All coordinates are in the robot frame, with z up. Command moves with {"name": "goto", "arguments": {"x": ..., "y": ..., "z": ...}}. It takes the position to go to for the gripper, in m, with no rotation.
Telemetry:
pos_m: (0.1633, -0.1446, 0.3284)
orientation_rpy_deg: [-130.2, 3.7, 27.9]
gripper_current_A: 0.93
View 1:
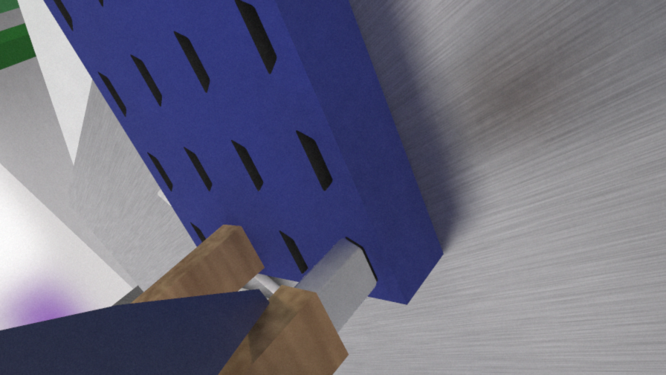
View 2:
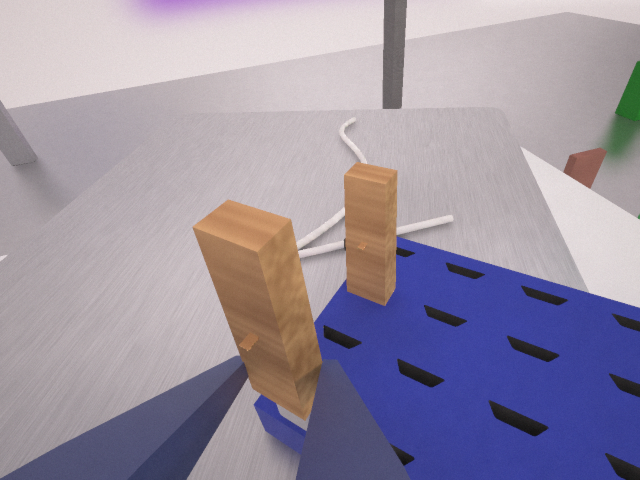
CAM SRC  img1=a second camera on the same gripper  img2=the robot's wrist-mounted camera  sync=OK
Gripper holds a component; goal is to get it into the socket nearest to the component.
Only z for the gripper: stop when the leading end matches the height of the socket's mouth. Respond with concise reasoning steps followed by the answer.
Now at (0.1633, -0.1446, 0.3284)
Move by (0.0000, 0.0000, -0.0075)
x: 0.1633 + 0.0000 = 0.1633
y: -0.1446 + 0.0000 = -0.1446
z: 0.3284 - 0.0075 = 0.3209
So: {"name": "goto", "arguments": {"x": 0.1633, "y": -0.1446, "z": 0.3209}}

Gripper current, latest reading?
0.93 A
